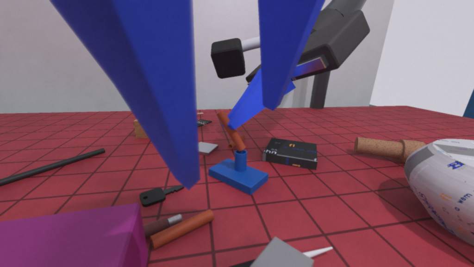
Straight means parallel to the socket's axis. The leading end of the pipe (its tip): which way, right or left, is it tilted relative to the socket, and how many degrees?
Right, 32°
